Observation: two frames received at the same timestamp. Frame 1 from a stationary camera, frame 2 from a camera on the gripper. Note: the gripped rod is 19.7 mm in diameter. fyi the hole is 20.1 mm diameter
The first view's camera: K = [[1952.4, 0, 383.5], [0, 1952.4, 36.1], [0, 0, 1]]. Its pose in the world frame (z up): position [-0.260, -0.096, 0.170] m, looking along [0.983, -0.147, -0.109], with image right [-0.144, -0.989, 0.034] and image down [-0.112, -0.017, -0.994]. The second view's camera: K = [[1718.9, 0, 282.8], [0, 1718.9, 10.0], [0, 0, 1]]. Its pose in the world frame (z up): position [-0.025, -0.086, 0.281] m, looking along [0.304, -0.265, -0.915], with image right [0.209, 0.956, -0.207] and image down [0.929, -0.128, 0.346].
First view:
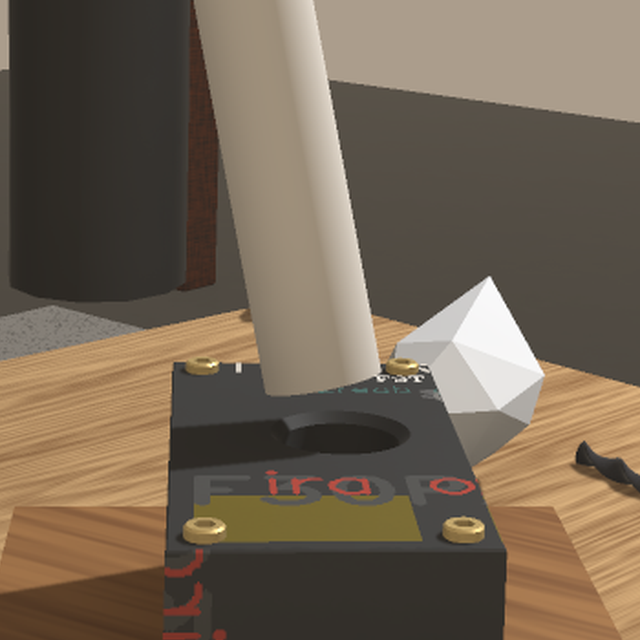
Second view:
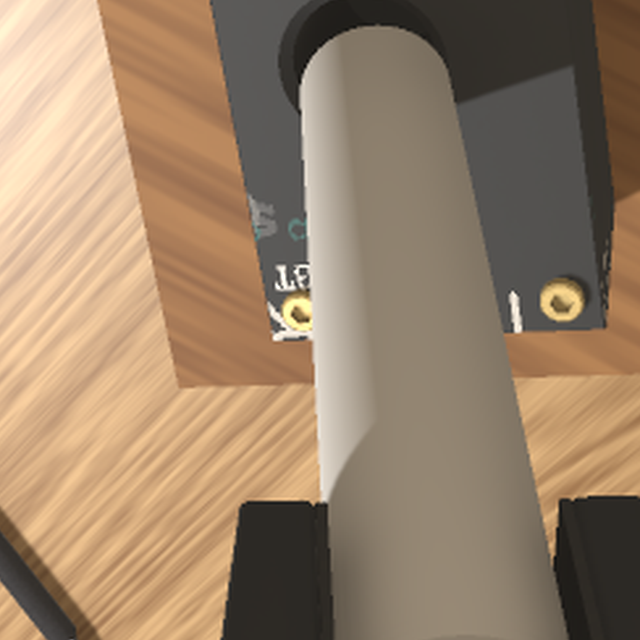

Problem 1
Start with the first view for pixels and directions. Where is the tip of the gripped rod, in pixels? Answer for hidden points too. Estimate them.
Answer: (323, 381)

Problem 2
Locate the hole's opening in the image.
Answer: (340, 431)

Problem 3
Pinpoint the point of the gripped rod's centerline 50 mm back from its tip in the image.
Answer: (269, 86)

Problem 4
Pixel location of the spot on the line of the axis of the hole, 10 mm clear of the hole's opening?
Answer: (342, 373)

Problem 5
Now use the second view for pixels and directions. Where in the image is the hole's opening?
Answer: (362, 67)

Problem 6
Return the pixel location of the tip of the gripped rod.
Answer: (375, 92)

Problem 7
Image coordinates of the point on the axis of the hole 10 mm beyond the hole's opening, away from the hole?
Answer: (350, 96)

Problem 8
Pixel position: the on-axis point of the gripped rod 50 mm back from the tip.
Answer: (406, 327)

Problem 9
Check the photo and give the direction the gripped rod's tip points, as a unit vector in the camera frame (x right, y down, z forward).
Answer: [-0.02, -0.45, 0.89]

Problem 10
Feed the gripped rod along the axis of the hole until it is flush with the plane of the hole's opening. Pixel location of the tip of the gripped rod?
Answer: (385, 67)

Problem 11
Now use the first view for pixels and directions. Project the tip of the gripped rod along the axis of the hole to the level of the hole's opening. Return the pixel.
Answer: (321, 431)

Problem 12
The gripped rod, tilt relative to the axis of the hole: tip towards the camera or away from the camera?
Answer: towards

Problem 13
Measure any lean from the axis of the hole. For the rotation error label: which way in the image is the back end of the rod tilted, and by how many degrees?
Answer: Left, 12°

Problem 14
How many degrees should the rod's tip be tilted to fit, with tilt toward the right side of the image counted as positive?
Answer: -12°

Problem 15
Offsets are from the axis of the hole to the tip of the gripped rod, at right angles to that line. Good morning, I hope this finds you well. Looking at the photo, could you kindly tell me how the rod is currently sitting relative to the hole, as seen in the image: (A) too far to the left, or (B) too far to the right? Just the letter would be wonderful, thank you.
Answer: A

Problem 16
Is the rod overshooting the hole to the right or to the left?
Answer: left

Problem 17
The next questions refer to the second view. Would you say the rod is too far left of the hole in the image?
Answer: No

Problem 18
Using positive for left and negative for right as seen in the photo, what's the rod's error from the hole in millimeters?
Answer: -2.8 mm
